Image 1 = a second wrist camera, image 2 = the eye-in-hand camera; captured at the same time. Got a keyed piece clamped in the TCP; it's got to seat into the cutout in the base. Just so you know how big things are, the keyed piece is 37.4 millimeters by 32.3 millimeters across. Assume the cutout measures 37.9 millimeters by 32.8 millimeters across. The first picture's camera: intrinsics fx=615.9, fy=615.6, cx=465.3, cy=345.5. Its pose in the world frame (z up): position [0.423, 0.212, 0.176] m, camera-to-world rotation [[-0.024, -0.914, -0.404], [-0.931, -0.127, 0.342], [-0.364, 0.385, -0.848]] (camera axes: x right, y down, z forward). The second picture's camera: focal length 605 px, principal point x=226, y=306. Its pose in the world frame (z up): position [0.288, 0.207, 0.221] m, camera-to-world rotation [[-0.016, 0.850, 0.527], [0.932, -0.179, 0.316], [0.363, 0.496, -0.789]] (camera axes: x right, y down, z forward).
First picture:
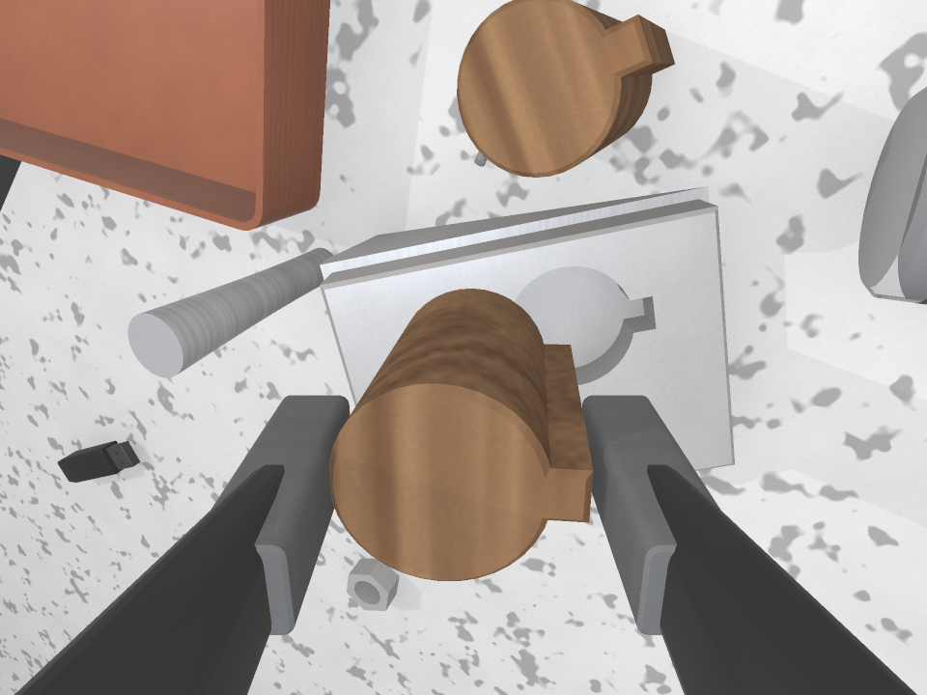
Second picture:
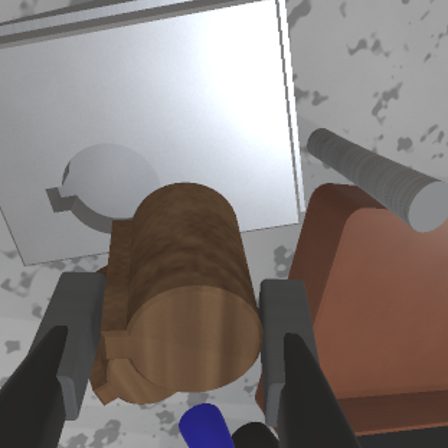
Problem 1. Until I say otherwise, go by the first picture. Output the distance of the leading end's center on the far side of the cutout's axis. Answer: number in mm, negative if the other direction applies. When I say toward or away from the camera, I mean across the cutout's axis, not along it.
-6.5

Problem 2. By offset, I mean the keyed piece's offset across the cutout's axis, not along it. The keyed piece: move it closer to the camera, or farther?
Farther

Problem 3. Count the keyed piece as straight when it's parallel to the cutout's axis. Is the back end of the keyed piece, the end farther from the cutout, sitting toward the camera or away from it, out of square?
Toward the camera

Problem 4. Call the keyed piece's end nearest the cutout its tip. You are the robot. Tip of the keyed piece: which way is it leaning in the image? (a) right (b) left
a

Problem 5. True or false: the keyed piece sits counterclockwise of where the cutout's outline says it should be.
False.

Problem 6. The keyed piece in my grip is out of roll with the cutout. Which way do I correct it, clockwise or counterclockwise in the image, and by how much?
Counterclockwise, by 11.6°.
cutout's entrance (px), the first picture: x=570, y=328
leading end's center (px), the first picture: x=472, y=357
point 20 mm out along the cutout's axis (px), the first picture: x=582, y=355
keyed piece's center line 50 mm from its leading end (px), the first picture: x=442, y=476
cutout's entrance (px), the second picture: x=112, y=191
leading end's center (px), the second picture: x=185, y=230
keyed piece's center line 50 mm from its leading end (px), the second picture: x=193, y=333
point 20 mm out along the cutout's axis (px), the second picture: x=103, y=218
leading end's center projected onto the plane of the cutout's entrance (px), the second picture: x=187, y=195
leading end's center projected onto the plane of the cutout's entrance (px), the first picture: x=473, y=324
